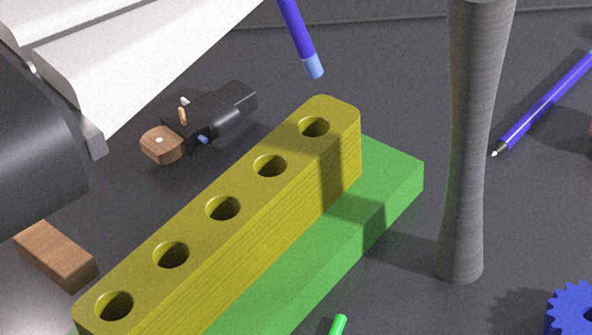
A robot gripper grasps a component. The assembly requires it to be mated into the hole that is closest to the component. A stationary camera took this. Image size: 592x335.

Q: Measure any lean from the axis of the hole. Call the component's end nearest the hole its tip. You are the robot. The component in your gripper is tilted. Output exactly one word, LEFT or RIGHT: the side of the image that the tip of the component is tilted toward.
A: RIGHT

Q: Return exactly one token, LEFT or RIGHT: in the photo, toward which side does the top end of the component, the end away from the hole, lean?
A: LEFT

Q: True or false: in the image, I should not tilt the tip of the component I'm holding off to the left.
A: False

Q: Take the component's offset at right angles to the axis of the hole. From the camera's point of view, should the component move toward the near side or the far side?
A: Toward the near side.

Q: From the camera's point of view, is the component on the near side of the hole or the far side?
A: The far side.

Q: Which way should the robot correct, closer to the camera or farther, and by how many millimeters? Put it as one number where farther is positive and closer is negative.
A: -8 mm

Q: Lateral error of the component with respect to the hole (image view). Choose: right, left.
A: Right

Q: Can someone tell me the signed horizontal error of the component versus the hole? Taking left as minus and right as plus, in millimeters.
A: +3 mm

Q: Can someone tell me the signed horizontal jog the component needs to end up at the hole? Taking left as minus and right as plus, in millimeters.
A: -3 mm

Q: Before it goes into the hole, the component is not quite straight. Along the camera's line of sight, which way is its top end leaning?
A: Away from the camera

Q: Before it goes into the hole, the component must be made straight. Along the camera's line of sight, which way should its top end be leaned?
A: Toward the camera

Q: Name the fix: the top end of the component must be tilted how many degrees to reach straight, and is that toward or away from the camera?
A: 9 degrees toward the camera
